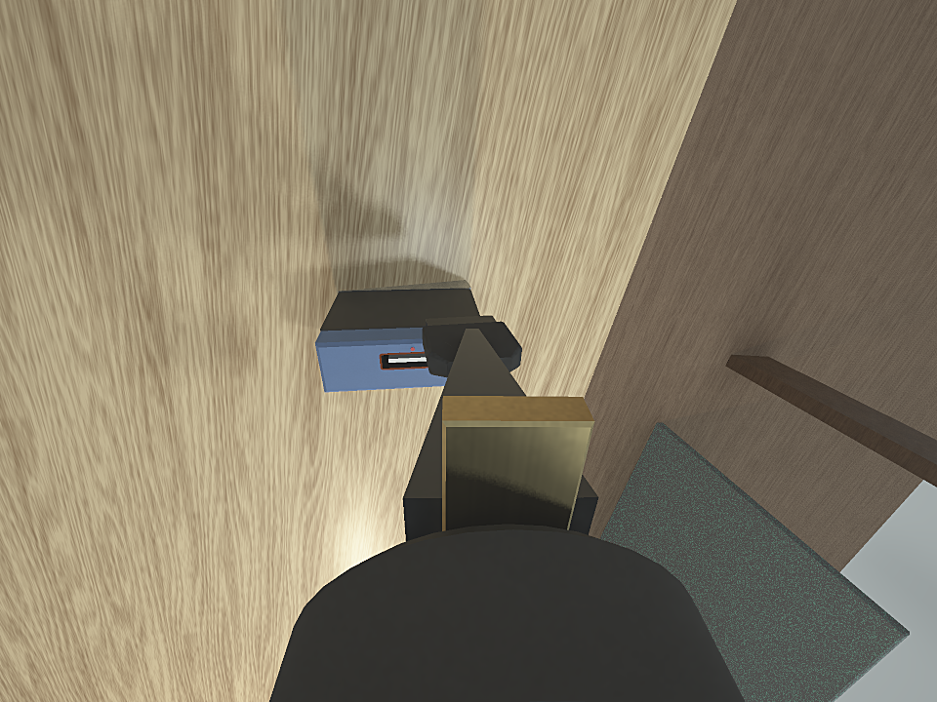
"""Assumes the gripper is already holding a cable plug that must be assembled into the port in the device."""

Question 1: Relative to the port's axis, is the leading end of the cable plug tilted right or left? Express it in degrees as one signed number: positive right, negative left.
-5
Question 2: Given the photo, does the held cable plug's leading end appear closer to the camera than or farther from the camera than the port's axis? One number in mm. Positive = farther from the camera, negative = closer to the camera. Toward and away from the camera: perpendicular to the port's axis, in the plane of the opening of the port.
-23.3
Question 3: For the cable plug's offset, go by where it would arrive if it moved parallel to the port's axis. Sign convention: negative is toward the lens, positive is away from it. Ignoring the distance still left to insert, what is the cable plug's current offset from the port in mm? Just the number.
-23.3
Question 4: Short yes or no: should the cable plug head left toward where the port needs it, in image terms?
Yes
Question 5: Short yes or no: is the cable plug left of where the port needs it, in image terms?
No
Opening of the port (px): (413, 360)
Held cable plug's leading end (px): (459, 324)
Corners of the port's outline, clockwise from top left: (381, 355), (444, 352), (444, 365), (382, 368)
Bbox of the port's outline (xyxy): [381, 352, 444, 368]
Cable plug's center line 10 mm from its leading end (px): (463, 333)
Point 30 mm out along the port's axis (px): (412, 393)
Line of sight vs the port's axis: 30°
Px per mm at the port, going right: 2.0
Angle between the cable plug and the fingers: 10°
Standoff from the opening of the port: 10.9 mm
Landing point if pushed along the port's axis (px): (457, 314)
